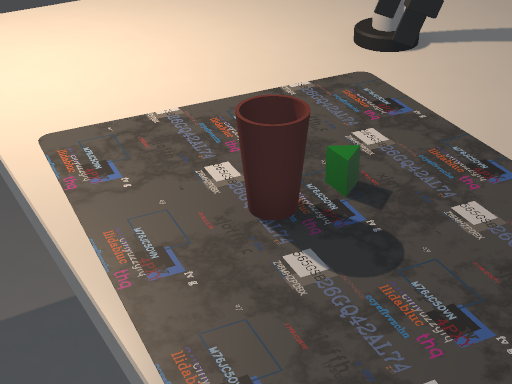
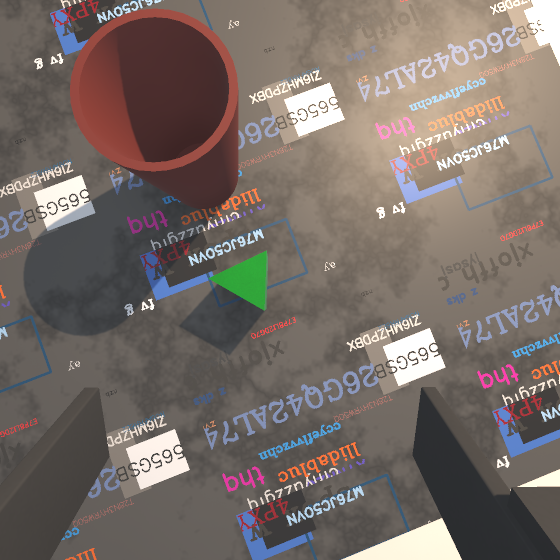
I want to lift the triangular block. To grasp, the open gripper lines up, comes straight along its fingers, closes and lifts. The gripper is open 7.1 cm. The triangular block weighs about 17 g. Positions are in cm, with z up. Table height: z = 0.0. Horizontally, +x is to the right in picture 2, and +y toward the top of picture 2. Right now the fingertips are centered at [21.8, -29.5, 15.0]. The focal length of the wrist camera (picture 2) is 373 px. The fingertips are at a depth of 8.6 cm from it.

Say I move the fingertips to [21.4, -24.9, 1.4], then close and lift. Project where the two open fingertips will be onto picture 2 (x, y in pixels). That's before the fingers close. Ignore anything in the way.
[204, 270] and [322, 270]

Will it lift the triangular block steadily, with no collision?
Yes.
